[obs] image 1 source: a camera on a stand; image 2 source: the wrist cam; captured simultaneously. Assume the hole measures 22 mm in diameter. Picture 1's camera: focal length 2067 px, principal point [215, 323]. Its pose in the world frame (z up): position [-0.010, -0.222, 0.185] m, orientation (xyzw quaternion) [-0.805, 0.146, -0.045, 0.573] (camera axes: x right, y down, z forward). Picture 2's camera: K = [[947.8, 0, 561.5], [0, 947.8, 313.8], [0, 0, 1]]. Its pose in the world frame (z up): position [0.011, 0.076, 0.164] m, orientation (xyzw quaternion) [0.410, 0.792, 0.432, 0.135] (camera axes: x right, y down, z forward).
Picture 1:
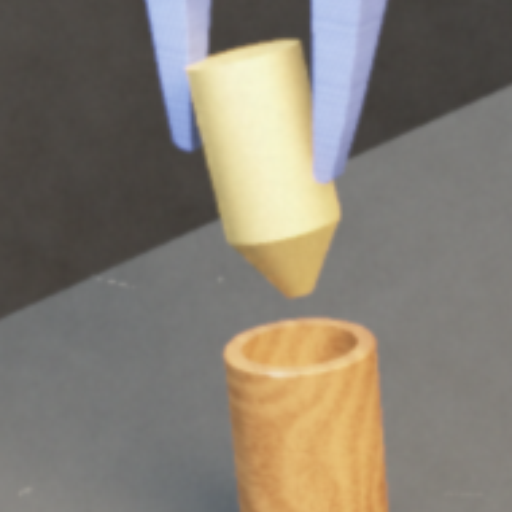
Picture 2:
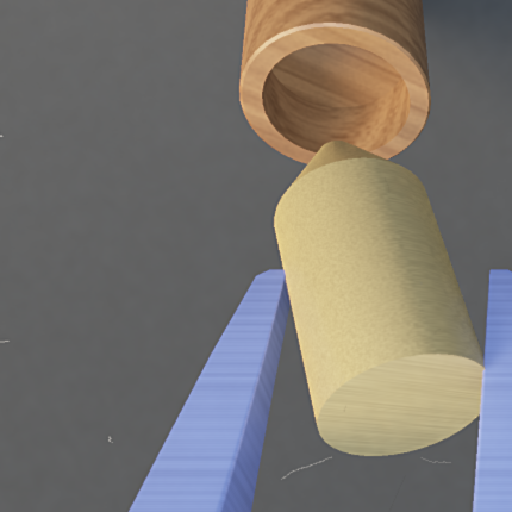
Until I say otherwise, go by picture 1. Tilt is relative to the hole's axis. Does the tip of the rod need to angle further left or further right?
Further left
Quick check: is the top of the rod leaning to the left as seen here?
Yes.
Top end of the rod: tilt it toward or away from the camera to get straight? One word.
toward
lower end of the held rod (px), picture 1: [299, 293]
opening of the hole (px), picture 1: [299, 345]
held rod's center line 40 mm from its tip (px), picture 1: [249, 83]
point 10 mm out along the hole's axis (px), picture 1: [295, 294]
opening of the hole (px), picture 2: [337, 103]
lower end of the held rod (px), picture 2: [335, 153]
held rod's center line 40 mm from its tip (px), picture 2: [397, 372]
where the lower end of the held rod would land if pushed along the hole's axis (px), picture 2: [335, 107]
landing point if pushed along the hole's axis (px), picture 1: [303, 343]
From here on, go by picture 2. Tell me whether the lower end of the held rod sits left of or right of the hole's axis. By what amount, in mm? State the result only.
left, 0.2 mm
